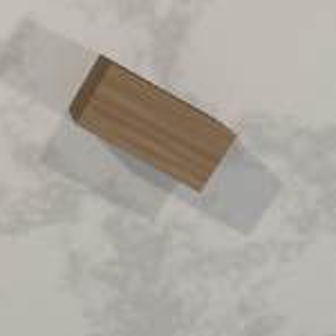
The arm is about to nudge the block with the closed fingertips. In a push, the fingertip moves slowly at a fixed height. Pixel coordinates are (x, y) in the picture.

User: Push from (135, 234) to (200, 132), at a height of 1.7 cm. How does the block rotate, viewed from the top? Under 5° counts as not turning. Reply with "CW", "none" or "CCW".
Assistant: CCW
